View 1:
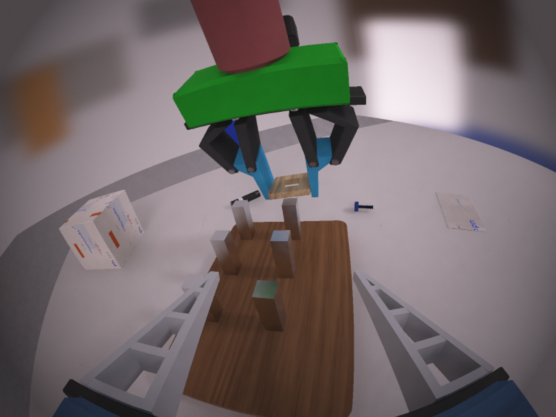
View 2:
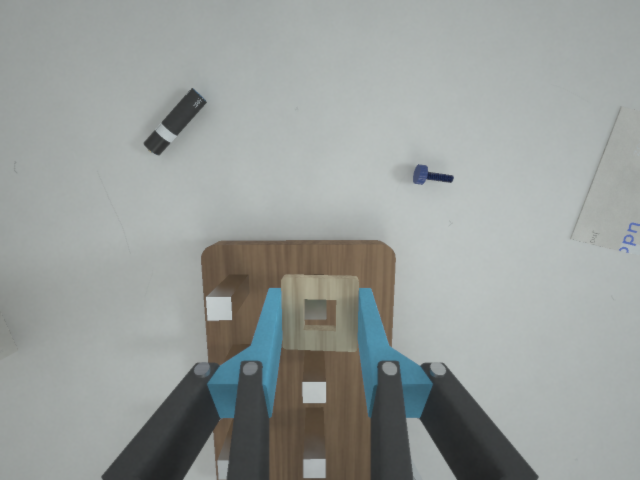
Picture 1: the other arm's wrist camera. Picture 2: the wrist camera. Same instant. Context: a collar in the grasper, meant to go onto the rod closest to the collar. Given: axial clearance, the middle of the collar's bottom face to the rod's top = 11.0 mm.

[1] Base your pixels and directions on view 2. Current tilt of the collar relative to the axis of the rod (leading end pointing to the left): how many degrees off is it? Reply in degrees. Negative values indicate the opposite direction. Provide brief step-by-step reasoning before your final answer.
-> Leading end at x=320, y=310
10 mm back along its center line: x=318, y=320
If it were straight, that would be at x=320, y=320
The difference has a component of 2.2 px to the left
At about 2.41 px/mm, that's 2.2 / 2.41 = 0.9 mm
Its rear end leans asin(0.9 / 10) = 5° that way, so its leading end points to the right
Answer: -5

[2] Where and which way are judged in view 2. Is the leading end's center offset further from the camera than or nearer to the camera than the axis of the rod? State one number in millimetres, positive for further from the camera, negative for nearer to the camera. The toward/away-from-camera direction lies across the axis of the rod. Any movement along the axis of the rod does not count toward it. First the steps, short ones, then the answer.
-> View 2: leading end at x=320, y=310, rod at x=314, y=308
View 1: leading end at x=292, y=187, rod at x=289, y=201
Let g be the gap along the axis, d the offset away from view 2's camera, and s the offset to the right in view 2
s ≈ 3.0 mm
In view 2 it looks 1.0 mm out along the axis: 0.39 g + 0.92 d - 0.02 s = 1.0
In view 1 it looks 11.0 mm out along the axis: 0.87 g - 0.48 d - 0.09 s = 11.0
Solving: g = 11.0 mm, d = -3.5 mm
Answer: -3.5

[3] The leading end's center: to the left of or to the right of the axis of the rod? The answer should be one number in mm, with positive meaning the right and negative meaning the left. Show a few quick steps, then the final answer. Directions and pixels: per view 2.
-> Leading end at x=320, y=310, rod at x=314, y=308
Gap along the axis ≈ 11.0 mm
Pushed straight on, it lands at x=320, y=301
Its miss has a component of 6.1 px to the right
Scale that way ≈ 2.05 px/mm
Offset = 6.1 / 2.05 = 3.0 mm
Answer: 3.0

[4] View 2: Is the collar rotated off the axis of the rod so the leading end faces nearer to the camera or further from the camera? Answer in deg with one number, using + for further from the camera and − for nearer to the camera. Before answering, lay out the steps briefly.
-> Leading end at x=320, y=310
10 mm back along its center line: x=318, y=320
If it were straight, that would be at x=320, y=320
The difference has a component of 0.1 px nearer to the camera
At about 2.26 px/mm, that's 0.1 / 2.26 = 0.0 mm
Its rear end leans asin(0.0 / 10) = 0° that way
Answer: 0

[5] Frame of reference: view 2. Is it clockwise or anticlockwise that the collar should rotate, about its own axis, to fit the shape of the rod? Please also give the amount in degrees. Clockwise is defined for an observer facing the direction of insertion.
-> 0 deg
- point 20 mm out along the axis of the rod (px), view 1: x=286, y=180
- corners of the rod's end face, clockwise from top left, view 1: x=283, y=198, x=297, y=197, x=295, y=204, x=281, y=205
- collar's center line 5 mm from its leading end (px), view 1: x=290, y=182
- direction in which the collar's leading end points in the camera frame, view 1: [0.24, 0.84, 0.49]
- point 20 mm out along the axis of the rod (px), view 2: x=313, y=327
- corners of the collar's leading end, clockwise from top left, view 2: x=283, y=274, x=358, y=275, x=356, y=345, x=284, y=343
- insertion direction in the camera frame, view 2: [-0.02, -0.17, 0.99]
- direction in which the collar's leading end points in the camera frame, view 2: [0.07, -0.17, 0.98]
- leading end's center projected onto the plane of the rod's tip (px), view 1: x=293, y=199

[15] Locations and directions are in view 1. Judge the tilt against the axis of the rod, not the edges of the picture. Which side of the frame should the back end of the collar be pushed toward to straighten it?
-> Right

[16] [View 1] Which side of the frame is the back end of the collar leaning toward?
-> Left
